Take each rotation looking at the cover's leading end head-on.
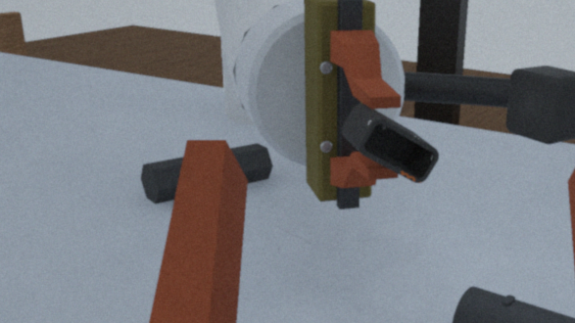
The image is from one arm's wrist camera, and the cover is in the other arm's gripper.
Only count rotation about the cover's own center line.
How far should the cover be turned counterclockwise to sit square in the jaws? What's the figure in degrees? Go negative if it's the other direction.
30.8
